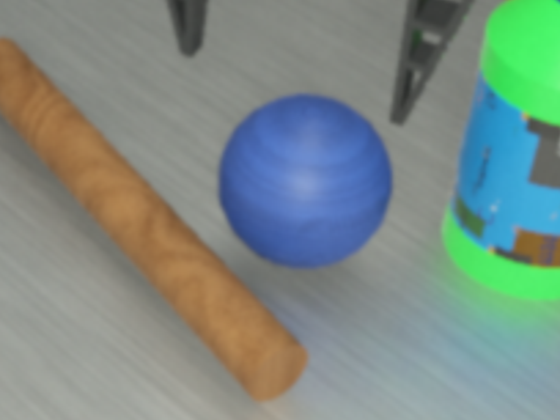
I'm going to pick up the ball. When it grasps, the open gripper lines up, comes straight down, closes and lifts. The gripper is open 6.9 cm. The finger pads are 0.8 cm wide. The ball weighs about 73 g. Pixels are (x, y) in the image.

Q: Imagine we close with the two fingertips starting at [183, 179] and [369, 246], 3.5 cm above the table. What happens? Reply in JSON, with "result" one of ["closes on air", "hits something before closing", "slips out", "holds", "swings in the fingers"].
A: {"result": "slips out"}
